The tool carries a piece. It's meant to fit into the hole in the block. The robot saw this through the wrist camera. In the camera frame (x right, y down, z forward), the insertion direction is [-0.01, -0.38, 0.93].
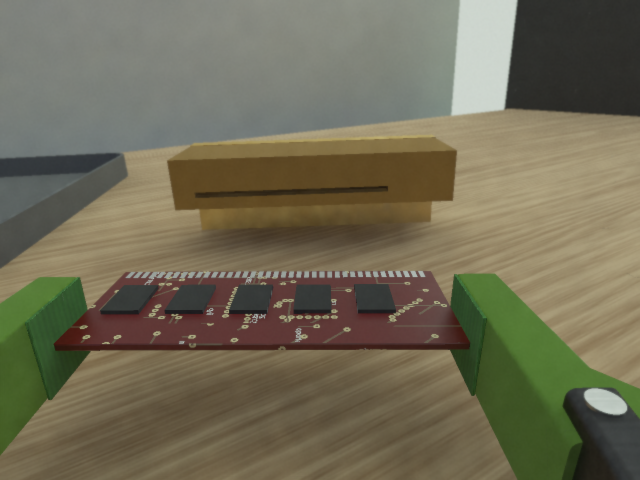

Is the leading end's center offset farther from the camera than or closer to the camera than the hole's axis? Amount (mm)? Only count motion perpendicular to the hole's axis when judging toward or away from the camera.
2.3 mm farther
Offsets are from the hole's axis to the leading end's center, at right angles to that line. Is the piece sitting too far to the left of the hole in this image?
No
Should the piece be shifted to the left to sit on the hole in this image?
Yes
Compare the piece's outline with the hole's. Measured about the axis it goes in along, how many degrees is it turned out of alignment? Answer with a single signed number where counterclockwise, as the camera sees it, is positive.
-2 degrees
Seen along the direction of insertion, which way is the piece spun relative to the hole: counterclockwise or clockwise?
It's spun clockwise.
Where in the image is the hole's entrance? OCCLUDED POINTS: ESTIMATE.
[291, 192]
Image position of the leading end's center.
[278, 273]
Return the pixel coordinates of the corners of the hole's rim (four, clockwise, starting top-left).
[196, 192], [385, 185], [385, 191], [197, 198]
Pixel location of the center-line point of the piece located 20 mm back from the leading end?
[269, 311]
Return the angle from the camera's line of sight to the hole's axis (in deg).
15
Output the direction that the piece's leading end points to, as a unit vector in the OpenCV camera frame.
[0.00, -0.36, 0.93]
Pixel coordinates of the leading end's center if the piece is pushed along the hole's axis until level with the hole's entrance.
[293, 197]
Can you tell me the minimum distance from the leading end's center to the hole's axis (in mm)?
2.6
